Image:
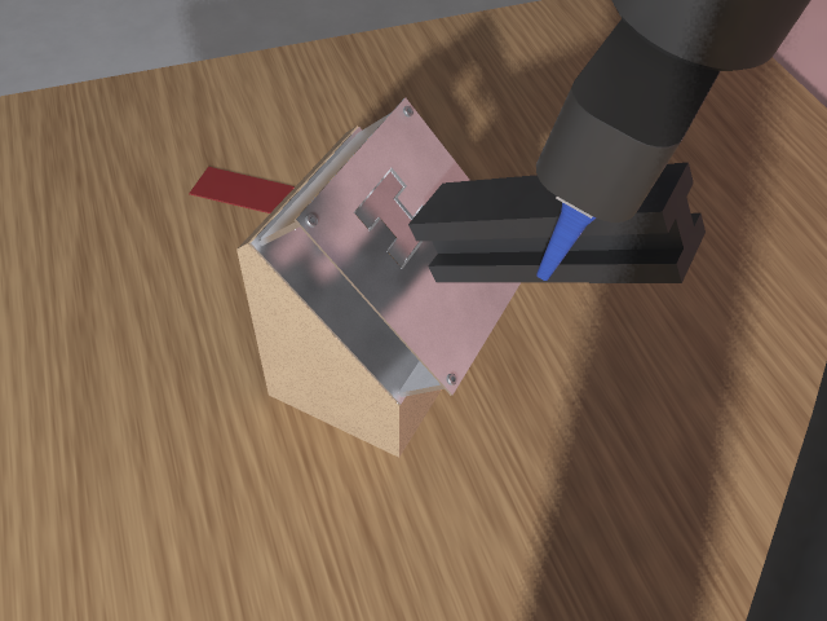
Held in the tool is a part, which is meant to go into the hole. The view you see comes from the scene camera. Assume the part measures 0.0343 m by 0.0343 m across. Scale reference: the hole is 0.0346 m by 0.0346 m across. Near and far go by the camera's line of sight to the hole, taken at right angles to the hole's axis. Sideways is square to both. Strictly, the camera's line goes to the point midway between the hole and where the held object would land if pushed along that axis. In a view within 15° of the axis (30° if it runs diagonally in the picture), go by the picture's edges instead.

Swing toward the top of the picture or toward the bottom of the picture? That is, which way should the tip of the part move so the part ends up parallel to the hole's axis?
Down

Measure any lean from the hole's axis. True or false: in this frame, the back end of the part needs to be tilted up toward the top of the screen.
True

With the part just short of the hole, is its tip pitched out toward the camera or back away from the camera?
Out toward the camera

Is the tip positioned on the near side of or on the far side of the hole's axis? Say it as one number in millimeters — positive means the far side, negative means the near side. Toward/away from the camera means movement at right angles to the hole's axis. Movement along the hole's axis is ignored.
+7.9

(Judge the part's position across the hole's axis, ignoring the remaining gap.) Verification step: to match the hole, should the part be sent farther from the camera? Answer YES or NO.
NO

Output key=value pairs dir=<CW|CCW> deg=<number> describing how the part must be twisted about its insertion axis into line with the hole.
dir=CCW deg=2

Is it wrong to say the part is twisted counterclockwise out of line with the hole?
Yes

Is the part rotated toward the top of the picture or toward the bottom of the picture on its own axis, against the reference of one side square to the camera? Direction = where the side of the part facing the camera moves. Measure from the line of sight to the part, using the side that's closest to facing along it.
Down

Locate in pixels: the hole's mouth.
(396, 217)

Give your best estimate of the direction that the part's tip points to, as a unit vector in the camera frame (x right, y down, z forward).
[-0.80, -0.03, 0.60]

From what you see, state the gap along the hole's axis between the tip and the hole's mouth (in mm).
15.2 mm

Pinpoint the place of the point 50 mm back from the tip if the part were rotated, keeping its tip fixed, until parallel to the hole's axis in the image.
(512, 202)

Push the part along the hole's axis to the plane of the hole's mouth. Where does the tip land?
(419, 240)
